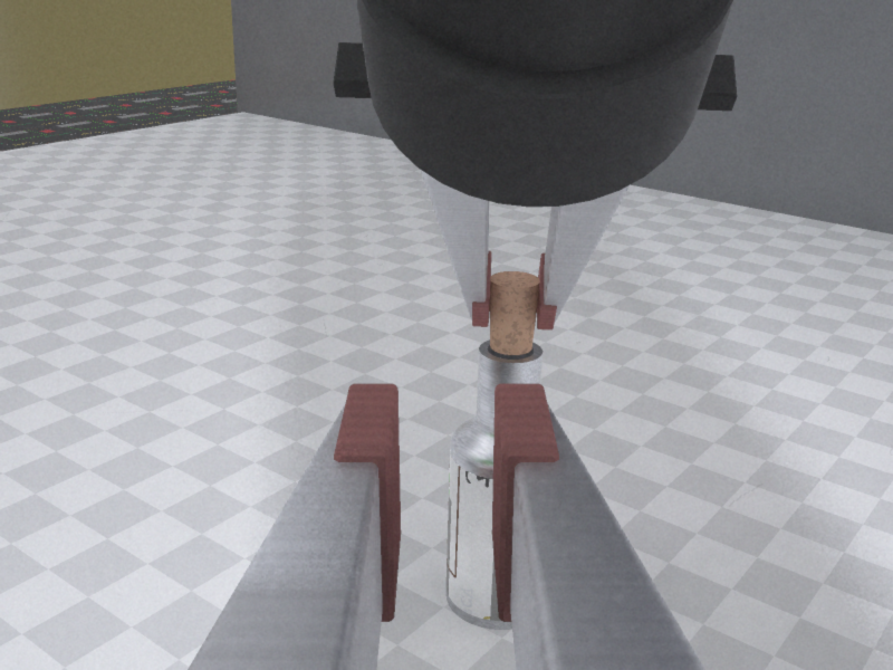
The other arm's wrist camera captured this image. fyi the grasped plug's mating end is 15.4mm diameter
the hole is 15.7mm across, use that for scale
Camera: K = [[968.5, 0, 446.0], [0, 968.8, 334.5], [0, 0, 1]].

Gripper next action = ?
It's lined up and straight, so push it straight in.

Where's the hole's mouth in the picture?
(510, 349)

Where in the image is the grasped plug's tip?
(511, 346)

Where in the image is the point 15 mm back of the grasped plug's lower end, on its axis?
(513, 304)

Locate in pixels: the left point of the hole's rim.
(487, 348)

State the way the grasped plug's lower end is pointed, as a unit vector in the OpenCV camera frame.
[-0.03, 0.92, 0.39]

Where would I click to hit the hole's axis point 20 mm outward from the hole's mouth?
(513, 293)

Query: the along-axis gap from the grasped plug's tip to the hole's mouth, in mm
1.2 mm

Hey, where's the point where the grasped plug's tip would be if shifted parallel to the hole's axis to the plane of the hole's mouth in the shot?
(510, 349)
